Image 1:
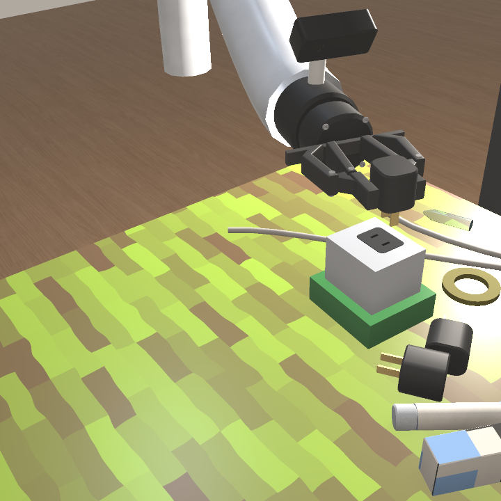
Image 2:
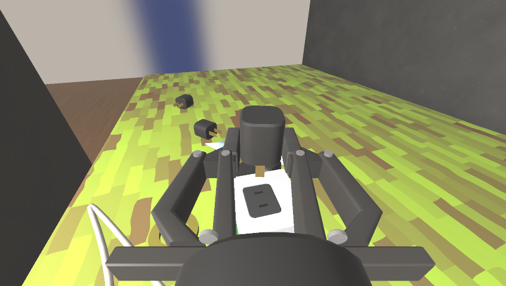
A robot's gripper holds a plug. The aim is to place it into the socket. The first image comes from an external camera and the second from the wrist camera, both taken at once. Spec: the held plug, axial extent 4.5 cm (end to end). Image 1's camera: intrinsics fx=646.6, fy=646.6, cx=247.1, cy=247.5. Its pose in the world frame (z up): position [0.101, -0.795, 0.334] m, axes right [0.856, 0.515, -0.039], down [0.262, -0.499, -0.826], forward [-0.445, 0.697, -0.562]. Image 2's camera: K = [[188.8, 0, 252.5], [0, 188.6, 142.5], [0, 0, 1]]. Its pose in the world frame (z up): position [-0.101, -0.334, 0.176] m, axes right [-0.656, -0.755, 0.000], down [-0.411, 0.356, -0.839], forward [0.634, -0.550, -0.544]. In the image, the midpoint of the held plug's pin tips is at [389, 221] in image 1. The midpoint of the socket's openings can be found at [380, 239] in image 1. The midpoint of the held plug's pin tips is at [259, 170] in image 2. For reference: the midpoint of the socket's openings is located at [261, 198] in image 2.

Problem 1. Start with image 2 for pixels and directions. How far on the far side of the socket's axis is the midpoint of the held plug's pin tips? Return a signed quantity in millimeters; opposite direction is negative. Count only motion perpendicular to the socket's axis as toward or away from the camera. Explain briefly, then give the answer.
Image 2: tip at [259, 170], socket at [261, 198]
Image 1: tip at [389, 221], socket at [380, 239]
Let g be the gap along the axis, d the offset away from image 2's camera, and s the offset to the right in image 2
s ≈ -1.9 mm
In image 2 it looks 19.8 mm out along the axis: 0.65 g + 0.76 d + 0.01 s = 19.8
In image 1 it looks 14.0 mm out along the axis: 0.84 g - 0.49 d - 0.25 s = 14.0
Solving: g = 20.9 mm, d = 8.2 mm
So: 8.2
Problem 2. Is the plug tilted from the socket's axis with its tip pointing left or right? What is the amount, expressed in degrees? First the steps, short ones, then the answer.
Tip at [259, 170]
30 mm back along its center line: [261, 135]
If it were straight, that would be at [260, 135]
The difference has a component of 0.8 px right
At about 1.53 px/mm, that's 0.8 / 1.53 = 0.5 mm
Its back end leans asin(0.5 / 30) = 1° that way, so its tip points left
So: 1° left
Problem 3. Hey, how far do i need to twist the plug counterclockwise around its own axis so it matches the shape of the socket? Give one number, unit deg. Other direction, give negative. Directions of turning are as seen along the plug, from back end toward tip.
14
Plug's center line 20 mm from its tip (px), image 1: [391, 197]
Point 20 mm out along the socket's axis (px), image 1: [382, 217]
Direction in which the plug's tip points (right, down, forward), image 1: [0.05, 0.82, 0.57]
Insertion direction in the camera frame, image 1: [0.04, 0.83, 0.56]
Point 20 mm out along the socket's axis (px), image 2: [261, 179]
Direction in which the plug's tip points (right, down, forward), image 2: [-0.02, 0.84, 0.54]
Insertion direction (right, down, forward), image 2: [0.00, 0.84, 0.54]
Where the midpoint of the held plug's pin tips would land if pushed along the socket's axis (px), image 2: [258, 190]
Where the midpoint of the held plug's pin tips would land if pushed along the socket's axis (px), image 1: [387, 245]
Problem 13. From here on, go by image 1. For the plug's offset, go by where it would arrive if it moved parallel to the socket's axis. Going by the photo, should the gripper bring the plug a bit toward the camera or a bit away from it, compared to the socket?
A bit away from the camera, 6.4 mm.
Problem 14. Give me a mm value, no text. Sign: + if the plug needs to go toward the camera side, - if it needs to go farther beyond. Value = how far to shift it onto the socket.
-6.4
